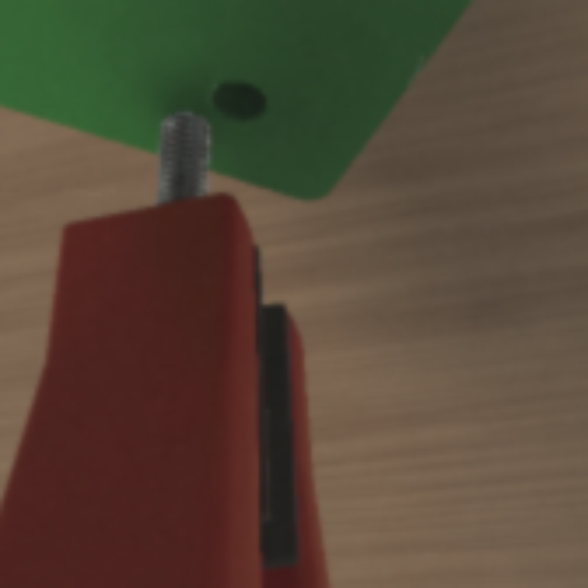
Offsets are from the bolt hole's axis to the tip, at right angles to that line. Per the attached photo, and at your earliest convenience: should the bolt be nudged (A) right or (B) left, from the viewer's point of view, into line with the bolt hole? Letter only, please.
A
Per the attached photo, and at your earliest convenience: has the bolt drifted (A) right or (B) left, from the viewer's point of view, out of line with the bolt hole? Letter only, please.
B
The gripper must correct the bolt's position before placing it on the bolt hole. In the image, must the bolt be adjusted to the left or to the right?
To the right
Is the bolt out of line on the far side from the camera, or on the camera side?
On the far side from the camera, 4.1 mm.
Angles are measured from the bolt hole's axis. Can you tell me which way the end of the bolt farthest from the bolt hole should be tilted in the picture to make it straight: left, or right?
Left
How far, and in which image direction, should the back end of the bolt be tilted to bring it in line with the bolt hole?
6° to the left
